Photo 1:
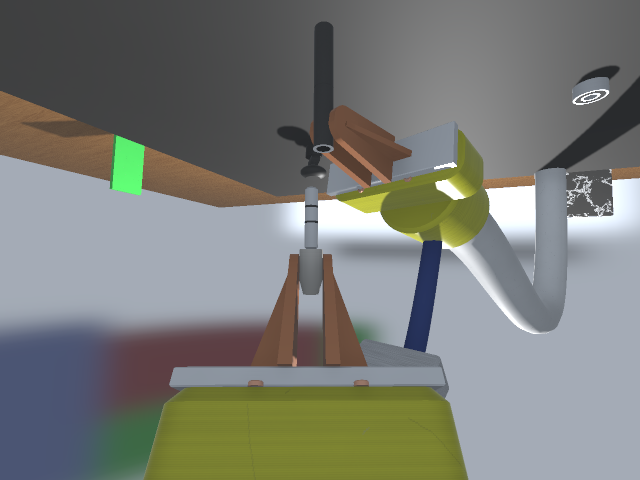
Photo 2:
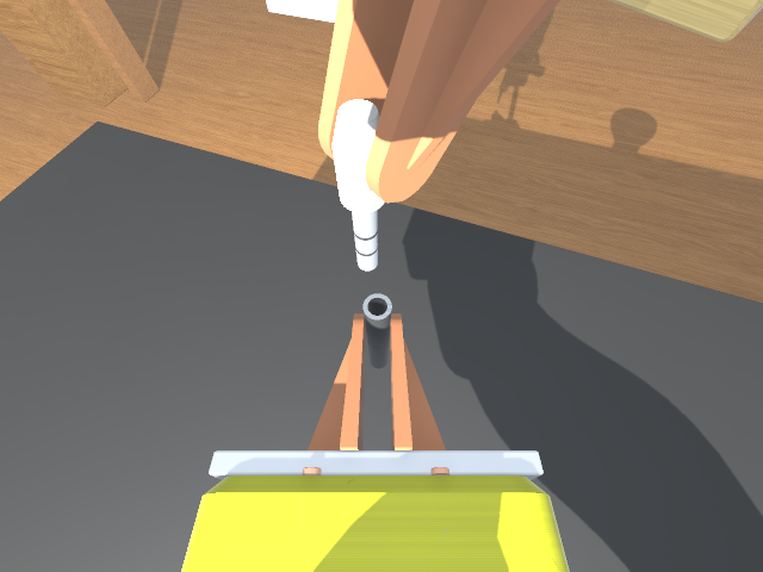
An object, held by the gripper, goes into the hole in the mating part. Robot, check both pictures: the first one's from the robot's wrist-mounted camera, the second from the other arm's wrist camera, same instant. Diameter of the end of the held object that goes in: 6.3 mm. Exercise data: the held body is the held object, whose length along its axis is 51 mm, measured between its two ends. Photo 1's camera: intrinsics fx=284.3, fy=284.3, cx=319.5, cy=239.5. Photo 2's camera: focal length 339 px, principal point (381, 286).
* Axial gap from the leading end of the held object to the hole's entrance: 20 mm
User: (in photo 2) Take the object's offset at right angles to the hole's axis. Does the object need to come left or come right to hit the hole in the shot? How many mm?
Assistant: Right, 3 mm
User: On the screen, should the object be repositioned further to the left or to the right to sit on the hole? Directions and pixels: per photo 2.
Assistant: It should be repositioned further to the right.
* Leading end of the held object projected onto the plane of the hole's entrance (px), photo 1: (312, 147)
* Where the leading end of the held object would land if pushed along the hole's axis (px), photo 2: (369, 293)
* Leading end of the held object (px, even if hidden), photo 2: (367, 263)
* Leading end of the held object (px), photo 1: (311, 187)
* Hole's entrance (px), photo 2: (377, 306)
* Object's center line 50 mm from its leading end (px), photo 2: (358, 116)
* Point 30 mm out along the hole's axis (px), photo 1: (323, 208)
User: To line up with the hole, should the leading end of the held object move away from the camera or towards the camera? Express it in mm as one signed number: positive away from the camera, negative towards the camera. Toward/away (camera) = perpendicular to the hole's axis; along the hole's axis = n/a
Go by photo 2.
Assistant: -5
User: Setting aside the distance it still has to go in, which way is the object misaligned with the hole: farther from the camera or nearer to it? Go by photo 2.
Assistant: Farther
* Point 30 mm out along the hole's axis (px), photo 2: (376, 260)
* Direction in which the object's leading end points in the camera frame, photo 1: [0.01, -1.00, 0.09]
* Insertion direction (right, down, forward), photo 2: [0.00, 0.48, 0.88]
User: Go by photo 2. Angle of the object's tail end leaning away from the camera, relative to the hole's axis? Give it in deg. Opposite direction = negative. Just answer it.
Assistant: 0
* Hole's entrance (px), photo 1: (323, 148)
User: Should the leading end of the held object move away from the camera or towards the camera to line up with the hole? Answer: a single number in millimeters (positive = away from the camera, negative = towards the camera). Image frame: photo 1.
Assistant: 1
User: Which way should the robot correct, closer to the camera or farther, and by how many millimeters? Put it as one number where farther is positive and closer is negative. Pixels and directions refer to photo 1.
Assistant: +1 mm
